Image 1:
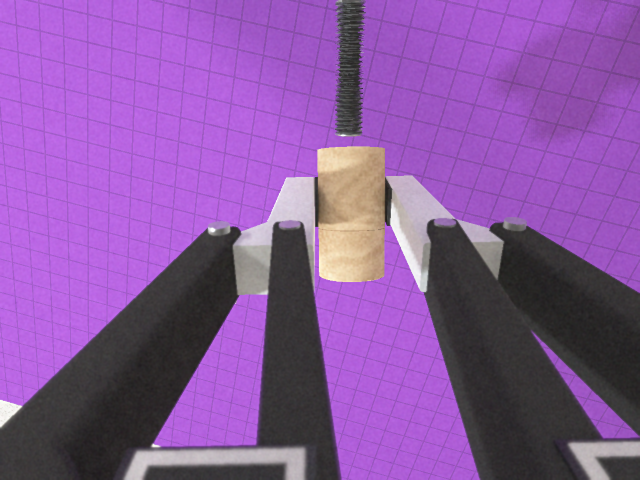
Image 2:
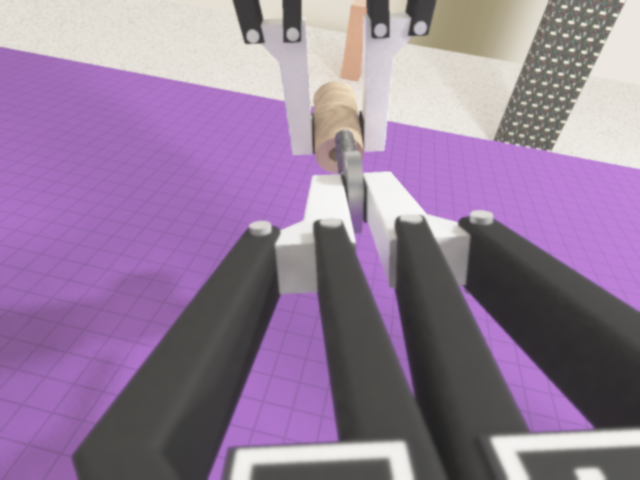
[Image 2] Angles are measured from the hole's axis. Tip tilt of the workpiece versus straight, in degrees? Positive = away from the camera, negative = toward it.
+16°
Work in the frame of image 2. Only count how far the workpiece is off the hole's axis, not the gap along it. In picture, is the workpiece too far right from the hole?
Yes
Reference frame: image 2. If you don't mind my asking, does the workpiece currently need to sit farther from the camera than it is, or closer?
farther
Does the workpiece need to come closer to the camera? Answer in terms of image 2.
No.
